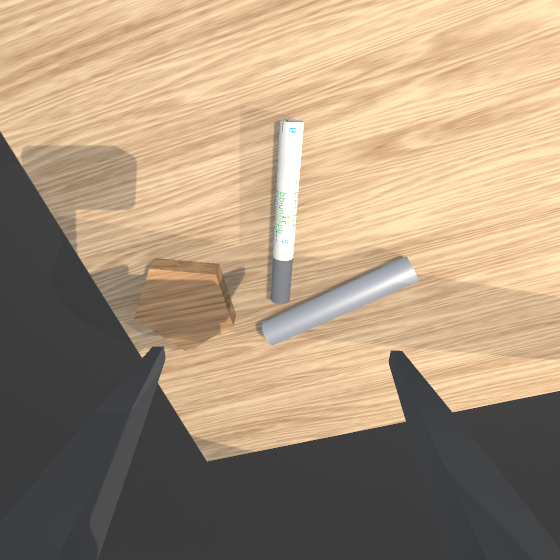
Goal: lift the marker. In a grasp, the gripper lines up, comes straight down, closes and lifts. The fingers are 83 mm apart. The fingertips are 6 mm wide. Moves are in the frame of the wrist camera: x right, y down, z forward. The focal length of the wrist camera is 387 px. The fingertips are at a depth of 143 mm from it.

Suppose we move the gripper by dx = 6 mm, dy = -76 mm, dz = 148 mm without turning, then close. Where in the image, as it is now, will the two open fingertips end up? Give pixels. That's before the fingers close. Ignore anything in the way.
(231, 214) and (342, 216)

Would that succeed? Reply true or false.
true

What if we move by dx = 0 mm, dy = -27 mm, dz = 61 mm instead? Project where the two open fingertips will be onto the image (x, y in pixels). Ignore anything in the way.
(199, 278) and (357, 280)

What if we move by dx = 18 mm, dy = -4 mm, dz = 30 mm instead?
(224, 329) and (410, 332)

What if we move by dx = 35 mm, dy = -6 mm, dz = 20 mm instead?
(262, 329) and (459, 332)
